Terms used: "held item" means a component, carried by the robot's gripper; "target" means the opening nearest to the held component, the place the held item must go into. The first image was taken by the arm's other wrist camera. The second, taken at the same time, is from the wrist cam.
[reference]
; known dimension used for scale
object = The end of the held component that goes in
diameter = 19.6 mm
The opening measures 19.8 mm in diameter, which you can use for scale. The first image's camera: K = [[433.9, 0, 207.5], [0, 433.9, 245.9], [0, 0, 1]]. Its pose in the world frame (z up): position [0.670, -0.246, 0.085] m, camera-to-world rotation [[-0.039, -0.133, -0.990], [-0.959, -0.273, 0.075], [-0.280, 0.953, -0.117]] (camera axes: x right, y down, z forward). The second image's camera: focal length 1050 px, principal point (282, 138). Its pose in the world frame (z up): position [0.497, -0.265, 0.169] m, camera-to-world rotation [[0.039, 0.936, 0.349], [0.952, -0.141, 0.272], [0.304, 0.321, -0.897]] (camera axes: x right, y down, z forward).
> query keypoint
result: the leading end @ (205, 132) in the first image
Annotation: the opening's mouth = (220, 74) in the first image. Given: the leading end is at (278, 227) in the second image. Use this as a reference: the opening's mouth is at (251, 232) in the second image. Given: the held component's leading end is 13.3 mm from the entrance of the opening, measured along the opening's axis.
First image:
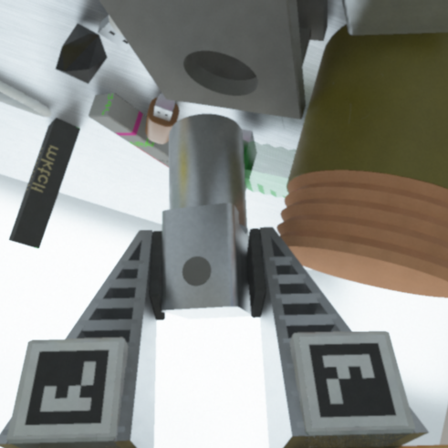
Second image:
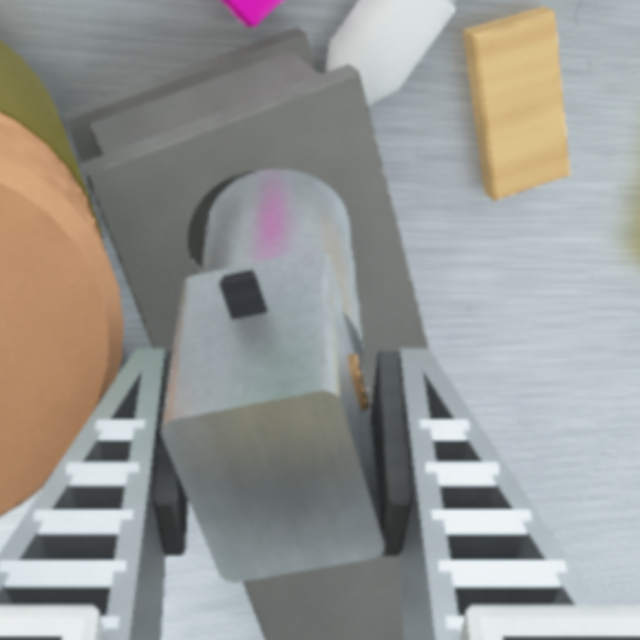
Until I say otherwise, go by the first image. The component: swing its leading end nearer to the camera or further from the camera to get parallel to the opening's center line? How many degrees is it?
10.3 deg nearer

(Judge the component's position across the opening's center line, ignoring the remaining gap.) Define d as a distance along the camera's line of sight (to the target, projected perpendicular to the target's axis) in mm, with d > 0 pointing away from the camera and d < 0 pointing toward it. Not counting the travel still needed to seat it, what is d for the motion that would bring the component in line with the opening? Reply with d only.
-6.6

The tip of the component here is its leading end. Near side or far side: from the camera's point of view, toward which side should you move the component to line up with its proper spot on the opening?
Near side

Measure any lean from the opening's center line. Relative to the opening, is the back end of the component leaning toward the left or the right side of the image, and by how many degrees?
Toward the right side, 16.4 degrees

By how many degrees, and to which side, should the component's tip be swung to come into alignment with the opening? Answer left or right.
16.4 degrees, right
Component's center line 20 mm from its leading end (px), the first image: (207, 203)
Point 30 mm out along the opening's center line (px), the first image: (186, 185)
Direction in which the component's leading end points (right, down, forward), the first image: [-0.03, -0.97, 0.26]
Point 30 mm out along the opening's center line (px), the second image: (317, 328)
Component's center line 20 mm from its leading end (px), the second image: (277, 316)
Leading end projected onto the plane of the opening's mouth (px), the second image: (251, 192)
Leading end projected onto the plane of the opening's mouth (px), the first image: (219, 87)
